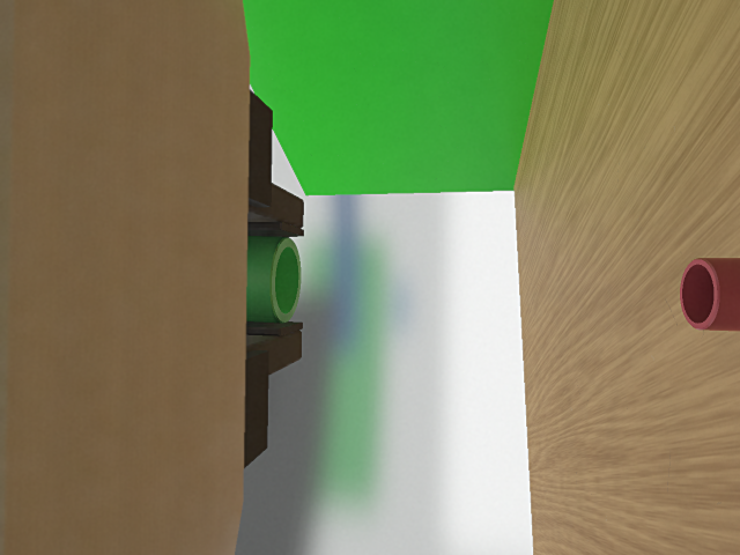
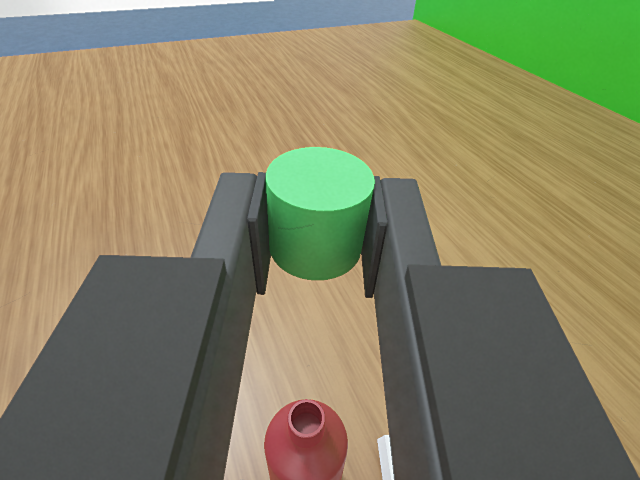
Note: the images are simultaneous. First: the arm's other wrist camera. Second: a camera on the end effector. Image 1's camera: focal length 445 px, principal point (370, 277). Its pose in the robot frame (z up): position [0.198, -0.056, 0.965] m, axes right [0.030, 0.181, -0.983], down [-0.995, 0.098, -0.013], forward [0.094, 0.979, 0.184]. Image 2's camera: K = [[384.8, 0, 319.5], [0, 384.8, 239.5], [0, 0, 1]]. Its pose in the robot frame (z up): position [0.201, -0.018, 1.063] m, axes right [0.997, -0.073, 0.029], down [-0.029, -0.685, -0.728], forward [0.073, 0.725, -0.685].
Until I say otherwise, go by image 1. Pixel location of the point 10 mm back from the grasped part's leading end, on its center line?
(247, 278)
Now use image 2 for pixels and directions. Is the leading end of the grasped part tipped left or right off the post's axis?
Left
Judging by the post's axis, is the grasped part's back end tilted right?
Yes
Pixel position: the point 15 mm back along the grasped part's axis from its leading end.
(319, 191)
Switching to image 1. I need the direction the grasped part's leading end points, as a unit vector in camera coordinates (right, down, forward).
[0.99, 0.04, -0.17]
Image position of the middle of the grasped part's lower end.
(287, 280)
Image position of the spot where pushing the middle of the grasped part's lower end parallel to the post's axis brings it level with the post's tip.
(688, 286)
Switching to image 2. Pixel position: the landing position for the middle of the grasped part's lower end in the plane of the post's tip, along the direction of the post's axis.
(310, 408)
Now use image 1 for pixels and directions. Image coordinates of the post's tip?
(697, 293)
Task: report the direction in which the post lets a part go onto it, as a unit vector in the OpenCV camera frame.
[0.98, 0.01, -0.18]
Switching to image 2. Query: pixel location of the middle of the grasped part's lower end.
(315, 245)
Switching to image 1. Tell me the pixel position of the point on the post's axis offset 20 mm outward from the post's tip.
(586, 291)
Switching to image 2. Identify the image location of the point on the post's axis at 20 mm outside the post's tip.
(306, 392)
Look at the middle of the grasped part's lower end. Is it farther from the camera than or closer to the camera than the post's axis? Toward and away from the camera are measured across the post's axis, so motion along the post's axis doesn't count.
Farther
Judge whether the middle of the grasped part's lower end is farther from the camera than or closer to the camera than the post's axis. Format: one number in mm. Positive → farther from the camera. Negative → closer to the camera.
+3.2
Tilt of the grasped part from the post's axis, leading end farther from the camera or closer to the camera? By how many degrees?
Farther, 1°
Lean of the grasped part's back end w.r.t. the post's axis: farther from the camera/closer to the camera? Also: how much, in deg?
Closer, 1°
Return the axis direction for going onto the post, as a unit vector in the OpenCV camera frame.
[-0.03, 0.73, 0.69]
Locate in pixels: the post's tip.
(306, 417)
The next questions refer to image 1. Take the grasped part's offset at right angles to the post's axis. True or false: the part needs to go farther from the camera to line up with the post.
False
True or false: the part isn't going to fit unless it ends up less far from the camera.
True
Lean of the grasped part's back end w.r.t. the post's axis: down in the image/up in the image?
Up
